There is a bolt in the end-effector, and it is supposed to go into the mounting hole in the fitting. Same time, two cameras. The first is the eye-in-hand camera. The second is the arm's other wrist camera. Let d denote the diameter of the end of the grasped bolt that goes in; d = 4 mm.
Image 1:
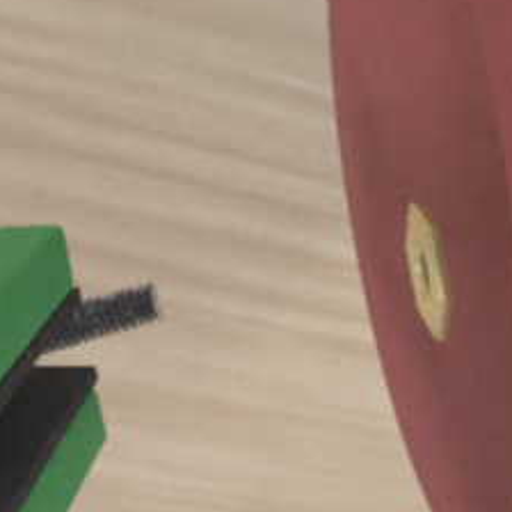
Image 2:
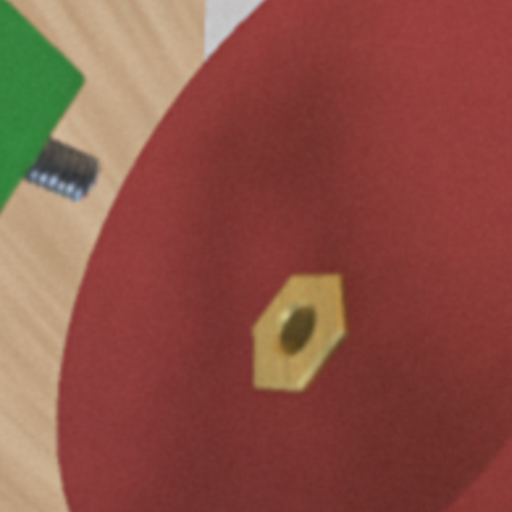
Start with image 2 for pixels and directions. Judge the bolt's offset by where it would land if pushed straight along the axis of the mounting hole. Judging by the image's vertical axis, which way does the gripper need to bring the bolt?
Down
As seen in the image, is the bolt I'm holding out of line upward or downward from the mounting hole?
upward
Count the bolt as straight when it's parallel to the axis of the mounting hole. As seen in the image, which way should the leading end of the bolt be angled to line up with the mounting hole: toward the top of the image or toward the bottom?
bottom
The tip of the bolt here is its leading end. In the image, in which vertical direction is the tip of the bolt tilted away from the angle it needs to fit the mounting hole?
Up
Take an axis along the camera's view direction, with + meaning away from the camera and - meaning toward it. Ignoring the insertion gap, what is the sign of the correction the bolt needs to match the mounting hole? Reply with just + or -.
-
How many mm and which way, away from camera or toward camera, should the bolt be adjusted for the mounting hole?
2.9 mm toward the camera.
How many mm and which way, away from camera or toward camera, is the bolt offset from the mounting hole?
2.9 mm away from the camera.
